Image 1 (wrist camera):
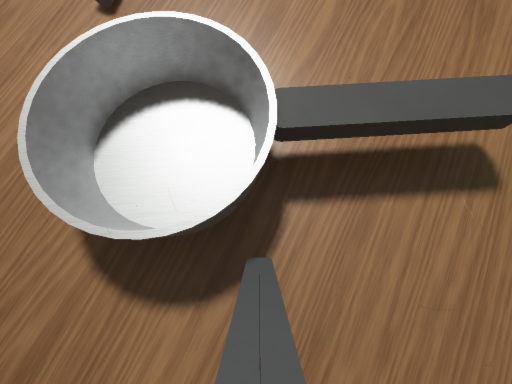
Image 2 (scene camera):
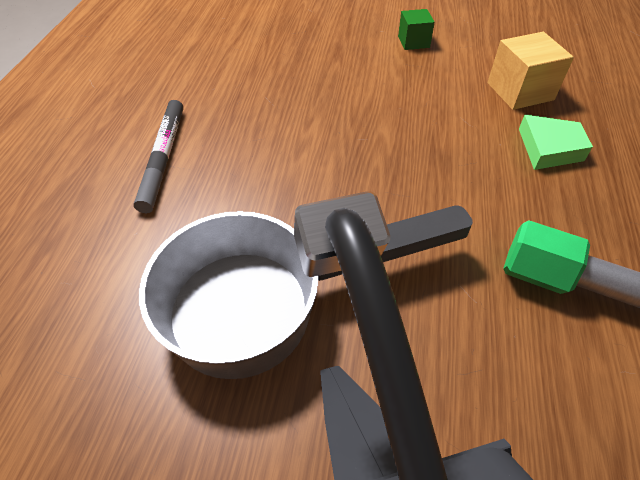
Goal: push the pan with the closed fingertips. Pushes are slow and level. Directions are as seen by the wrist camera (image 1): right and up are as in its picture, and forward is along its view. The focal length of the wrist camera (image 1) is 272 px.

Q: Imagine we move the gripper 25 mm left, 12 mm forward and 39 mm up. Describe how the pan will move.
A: It slides along with almost no turn.

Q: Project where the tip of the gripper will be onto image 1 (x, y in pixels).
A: (215, 185)

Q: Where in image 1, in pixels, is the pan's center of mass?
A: (187, 137)
